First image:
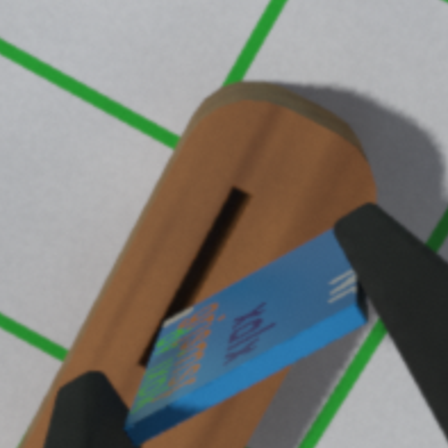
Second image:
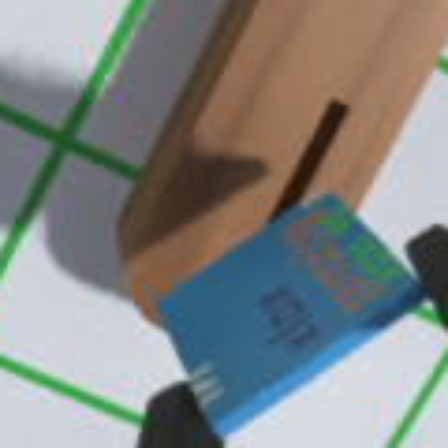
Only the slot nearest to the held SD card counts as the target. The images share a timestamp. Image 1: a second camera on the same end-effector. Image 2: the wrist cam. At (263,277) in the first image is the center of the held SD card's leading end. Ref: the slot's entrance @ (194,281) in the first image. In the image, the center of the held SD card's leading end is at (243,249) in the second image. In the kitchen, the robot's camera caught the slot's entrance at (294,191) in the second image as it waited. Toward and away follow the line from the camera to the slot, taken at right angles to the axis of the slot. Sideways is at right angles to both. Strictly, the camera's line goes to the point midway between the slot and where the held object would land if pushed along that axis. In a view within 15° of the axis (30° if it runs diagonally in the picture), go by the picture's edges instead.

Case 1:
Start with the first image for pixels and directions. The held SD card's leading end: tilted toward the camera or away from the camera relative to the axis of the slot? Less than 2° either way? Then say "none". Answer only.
none

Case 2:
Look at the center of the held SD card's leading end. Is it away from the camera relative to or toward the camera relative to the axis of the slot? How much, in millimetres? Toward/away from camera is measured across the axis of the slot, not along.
3.8 mm toward

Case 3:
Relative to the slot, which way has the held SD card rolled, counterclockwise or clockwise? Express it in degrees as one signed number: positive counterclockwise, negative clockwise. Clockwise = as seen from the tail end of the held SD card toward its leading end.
-31

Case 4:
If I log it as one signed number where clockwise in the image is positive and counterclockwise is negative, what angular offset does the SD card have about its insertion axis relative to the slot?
31°

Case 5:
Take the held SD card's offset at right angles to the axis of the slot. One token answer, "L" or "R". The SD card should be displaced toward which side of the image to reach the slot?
L

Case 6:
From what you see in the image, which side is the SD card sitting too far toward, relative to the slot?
The right

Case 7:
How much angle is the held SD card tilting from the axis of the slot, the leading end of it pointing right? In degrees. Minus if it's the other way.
4

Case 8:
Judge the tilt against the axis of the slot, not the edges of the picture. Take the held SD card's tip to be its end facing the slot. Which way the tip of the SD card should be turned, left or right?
It should be turned to the left.

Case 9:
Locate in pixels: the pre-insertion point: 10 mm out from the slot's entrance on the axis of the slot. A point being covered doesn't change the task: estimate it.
(190,306)

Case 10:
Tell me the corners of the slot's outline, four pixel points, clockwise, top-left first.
(233,186), (252,195), (155,373), (137,364)

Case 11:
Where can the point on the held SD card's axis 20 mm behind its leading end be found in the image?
(251,335)

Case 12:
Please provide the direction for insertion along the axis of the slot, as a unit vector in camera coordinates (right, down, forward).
[0.11, -0.22, 0.97]

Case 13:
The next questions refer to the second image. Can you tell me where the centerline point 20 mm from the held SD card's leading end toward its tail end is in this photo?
(288,315)

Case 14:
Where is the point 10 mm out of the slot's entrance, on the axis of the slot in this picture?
(311,218)

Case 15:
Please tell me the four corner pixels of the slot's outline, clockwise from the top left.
(332,99), (349,107), (257,281), (240,273)

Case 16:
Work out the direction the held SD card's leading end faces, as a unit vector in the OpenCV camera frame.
[-0.18, -0.32, 0.93]

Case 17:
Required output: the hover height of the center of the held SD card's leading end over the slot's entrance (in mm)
9.8

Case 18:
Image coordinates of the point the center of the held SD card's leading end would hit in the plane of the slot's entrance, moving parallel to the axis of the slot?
(230,221)

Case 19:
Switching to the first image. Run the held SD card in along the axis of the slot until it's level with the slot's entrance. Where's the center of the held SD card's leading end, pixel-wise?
(262,254)

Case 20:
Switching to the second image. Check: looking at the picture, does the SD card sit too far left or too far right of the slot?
Too far left

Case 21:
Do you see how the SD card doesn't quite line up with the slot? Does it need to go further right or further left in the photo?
It needs to go further right.

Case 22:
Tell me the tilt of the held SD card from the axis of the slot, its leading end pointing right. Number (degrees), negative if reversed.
-4

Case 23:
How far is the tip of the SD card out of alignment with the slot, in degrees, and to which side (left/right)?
4 degrees, left
